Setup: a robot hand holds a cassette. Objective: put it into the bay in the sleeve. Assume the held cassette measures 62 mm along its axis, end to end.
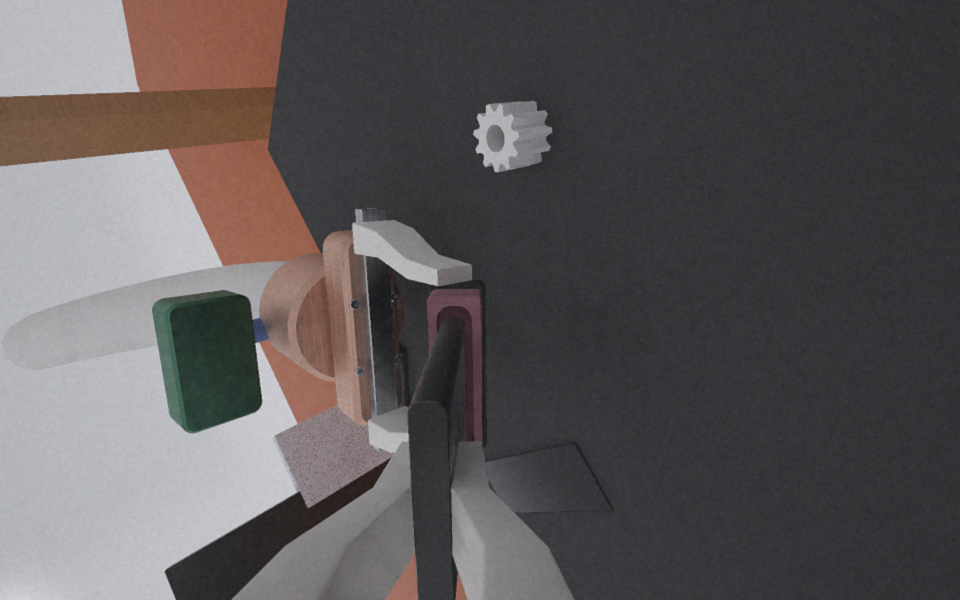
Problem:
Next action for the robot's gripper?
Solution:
It's lined up and straight, so slide it straight in.

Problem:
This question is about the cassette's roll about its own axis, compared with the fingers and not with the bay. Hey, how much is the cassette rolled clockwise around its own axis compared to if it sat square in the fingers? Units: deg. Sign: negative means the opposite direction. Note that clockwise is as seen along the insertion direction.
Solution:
0

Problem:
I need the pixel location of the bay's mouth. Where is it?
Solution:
(456, 385)

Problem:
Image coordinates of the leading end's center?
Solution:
(454, 393)

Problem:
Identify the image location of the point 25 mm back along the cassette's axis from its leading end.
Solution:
(448, 430)

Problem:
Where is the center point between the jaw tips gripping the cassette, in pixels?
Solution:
(442, 471)

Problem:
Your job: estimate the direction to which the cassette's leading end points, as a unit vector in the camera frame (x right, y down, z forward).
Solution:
[0.02, -0.24, 0.97]

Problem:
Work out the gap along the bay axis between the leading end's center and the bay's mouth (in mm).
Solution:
5

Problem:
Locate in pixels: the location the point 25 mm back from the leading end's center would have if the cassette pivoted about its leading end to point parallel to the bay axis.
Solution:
(448, 430)
